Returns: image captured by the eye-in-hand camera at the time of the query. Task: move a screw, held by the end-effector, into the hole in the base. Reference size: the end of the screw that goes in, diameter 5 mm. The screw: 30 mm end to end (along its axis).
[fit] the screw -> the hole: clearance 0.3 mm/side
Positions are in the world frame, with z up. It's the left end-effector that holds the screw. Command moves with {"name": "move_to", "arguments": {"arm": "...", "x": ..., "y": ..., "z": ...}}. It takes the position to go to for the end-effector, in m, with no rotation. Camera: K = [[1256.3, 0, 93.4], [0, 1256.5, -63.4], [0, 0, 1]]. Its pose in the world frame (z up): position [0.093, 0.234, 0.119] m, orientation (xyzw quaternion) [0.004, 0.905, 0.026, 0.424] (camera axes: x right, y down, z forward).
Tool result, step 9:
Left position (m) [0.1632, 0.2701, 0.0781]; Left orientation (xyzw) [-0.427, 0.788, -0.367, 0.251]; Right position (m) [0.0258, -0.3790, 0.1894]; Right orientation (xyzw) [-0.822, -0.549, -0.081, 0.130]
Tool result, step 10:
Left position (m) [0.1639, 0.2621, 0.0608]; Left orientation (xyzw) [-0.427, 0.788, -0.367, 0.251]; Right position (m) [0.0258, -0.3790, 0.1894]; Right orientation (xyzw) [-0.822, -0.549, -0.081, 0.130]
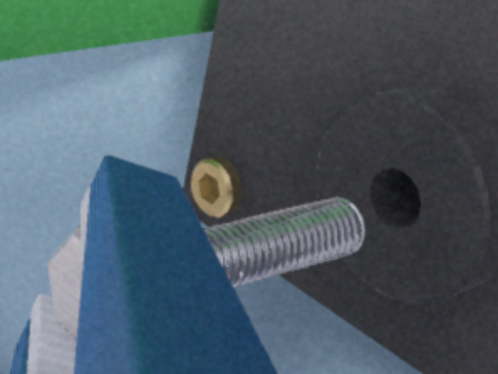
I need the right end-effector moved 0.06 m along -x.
{"name": "move_to", "arguments": {"arm": "right", "x": -0.0342, "y": -0.3790, "z": 0.1894}}
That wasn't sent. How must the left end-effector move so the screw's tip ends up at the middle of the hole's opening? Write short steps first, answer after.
Now at [0.1639, 0.2621, 0.0608]
Move by [0.0009, -0.0007, -0.0084]
x: 0.1639 + 0.0009 = 0.1648
y: 0.2621 - 0.0007 = 0.2614
z: 0.0608 - 0.0084 = 0.0524
=> {"name": "move_to", "arguments": {"arm": "left", "x": 0.1648, "y": 0.2614, "z": 0.0524}}
